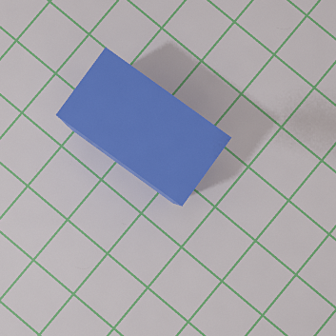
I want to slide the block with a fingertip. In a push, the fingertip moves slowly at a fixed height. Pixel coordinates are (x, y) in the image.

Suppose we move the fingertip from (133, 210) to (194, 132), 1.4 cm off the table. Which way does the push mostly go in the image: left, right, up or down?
up

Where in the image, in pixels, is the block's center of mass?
(142, 133)

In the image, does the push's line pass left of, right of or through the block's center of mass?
Right of it

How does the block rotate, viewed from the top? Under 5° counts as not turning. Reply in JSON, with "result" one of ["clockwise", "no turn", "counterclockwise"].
{"result": "counterclockwise"}
